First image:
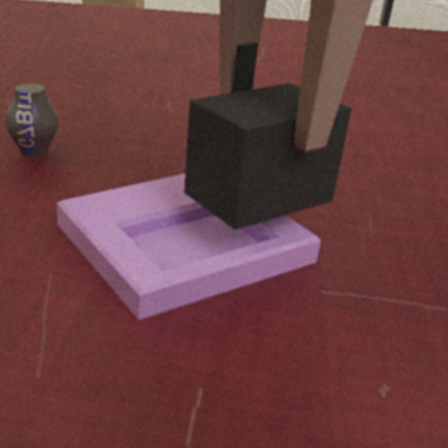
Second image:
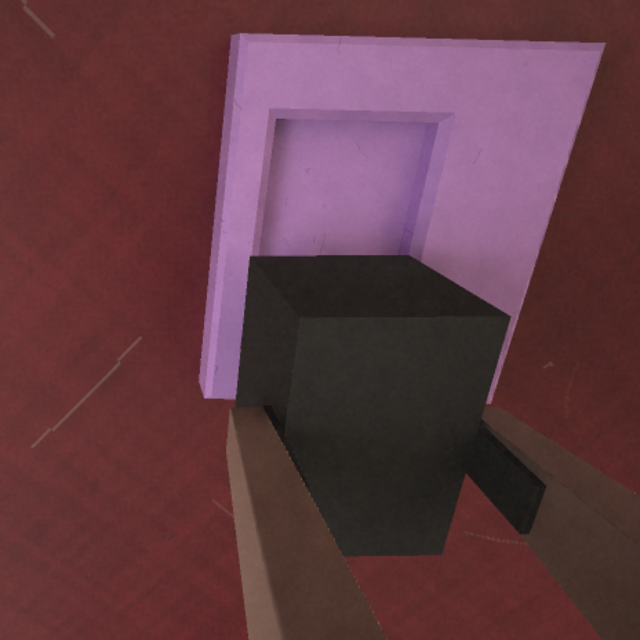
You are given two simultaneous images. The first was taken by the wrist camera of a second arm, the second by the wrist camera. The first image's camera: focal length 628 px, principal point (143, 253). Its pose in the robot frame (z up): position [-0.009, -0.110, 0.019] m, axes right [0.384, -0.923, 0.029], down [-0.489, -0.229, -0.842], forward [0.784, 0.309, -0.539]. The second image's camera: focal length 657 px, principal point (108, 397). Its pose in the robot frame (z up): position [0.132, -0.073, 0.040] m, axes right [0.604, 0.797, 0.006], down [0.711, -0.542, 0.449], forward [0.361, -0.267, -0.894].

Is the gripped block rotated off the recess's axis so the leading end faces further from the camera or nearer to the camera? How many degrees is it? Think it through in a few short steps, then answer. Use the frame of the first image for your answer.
If it were straight, the gripped block would be seen about 63° from end-on
It's seen about 64° from end-on
Its back end leans 64 - 63 = 1° further from the camera, so its leading end points nearer to the camera
So: Nearer, 1 degree
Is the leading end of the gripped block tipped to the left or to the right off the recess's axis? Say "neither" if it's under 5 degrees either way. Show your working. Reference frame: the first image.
Leading end at (257, 197)
30 mm back along its center line: (267, 121)
If it were straight, that would be at (268, 121)
The difference has a component of 0.6 px to the left
At about 2.88 px/mm, that's 0.6 / 2.88 = 0.2 mm
Its back end leans asin(0.2 / 30) = 0° that way
So: neither
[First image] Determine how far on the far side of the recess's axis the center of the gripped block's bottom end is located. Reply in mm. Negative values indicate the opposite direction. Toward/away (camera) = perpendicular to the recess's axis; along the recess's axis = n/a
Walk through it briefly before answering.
The first image: leading end at (257, 197), recess at (196, 229)
The second image: leading end at (313, 360), recess at (339, 239)
Let g be the gap along the axis, d the offset away from the first image's camera, and s the offset to the right in the first image
s ≈ 21.5 mm
In the first image it looks 14.0 mm out along the axis: 0.86 g + 0.5 d - 0.03 s = 14.0
In the second image it looks 12.0 mm out along the axis: 0.39 g + 0.91 d - 0.1 s = 12.0
Solving: g = 10.6 mm, d = 11.0 mm
So: 11.0
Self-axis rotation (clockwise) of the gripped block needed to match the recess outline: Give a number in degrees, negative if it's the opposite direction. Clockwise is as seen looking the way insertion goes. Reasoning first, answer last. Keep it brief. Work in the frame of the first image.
Across its leading end, its midline runs from (208, 210) to (303, 184)
Matched to the recess, that would run from (207, 210) to (304, 185)
So it's rolled about 1° anticlockwise
So: 1
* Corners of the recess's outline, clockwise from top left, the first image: (121, 223), (222, 198), (272, 235), (165, 266)
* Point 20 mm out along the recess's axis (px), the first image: (200, 181)
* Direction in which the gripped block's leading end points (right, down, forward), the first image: [-0.02, 0.85, 0.53]
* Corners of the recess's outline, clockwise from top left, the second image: (278, 119), (443, 123), (392, 343), (249, 340)
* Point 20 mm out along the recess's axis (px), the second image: (373, 265)
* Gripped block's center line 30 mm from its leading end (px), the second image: (364, 429)
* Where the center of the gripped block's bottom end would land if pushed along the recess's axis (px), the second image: (300, 342)
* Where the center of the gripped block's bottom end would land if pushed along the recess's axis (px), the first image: (254, 221)
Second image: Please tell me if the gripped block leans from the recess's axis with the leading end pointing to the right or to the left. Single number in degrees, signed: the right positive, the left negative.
-1
